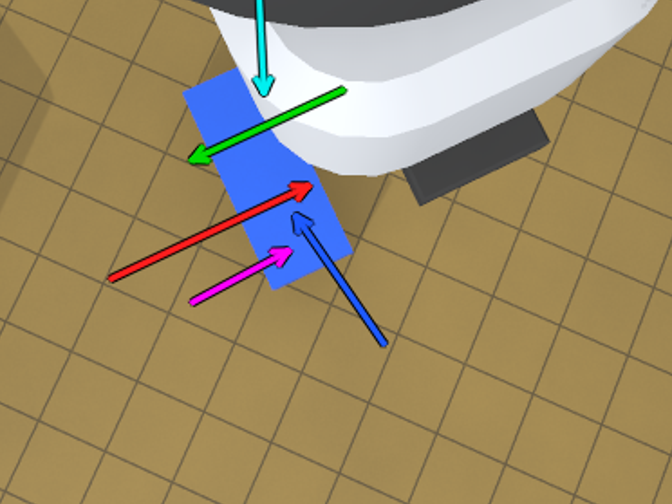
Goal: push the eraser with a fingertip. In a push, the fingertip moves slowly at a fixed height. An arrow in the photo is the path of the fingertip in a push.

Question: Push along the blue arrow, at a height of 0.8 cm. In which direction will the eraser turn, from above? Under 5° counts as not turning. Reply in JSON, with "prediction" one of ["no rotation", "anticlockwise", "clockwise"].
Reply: {"prediction": "no rotation"}
